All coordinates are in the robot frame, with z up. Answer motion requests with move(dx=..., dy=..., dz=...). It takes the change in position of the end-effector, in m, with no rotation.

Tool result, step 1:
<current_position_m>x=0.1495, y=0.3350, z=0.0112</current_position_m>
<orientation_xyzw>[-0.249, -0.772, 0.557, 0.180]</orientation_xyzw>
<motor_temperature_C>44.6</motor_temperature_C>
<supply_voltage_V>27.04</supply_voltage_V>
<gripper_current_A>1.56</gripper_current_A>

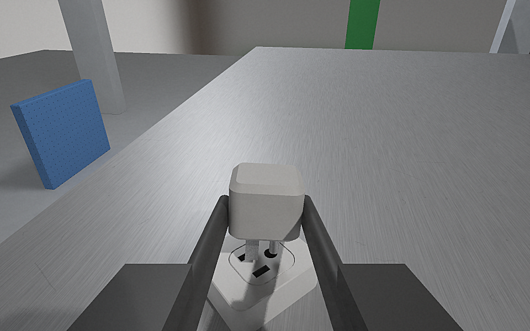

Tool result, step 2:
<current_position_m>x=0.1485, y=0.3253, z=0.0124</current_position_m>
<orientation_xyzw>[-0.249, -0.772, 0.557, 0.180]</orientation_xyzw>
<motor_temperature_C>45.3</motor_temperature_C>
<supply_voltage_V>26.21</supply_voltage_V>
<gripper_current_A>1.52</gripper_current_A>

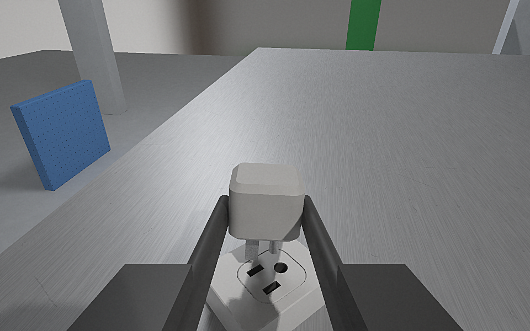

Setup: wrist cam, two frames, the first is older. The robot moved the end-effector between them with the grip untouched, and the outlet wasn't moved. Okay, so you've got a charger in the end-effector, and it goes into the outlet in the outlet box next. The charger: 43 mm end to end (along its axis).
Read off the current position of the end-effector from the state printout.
x=0.1485, y=0.3253, z=0.0124
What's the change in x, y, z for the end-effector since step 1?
x=-0.0010, y=-0.0097, z=0.0012
